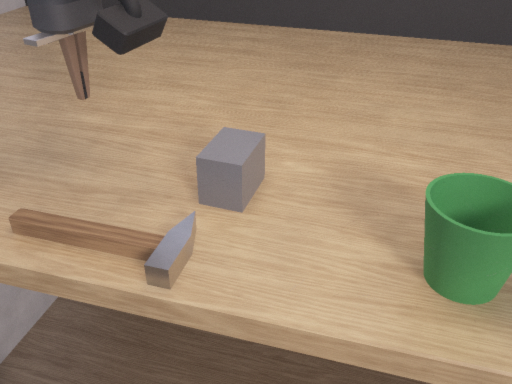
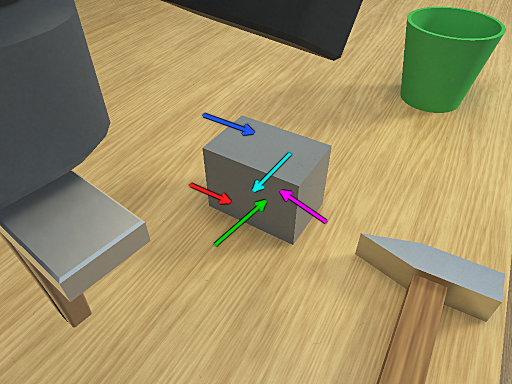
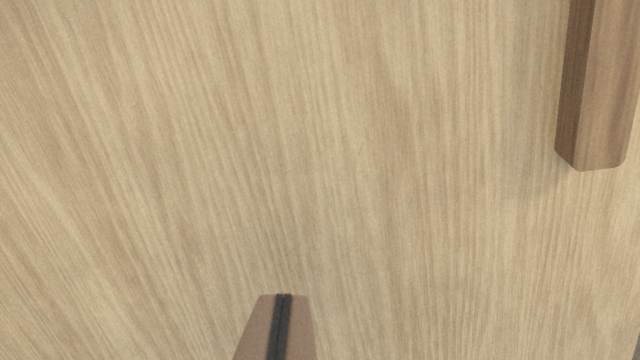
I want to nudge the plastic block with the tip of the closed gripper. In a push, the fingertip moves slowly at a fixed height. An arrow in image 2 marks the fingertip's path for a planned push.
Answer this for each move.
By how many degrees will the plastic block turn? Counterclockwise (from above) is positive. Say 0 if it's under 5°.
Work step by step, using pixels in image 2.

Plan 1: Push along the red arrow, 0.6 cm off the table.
Center of mass: (266, 177)
Path: (191, 184) to (229, 201)
Looking along the push, its line passes 1.7 cm right of the center of mass.
Pushing on the right turns it counterclockwise.
Answer: 15
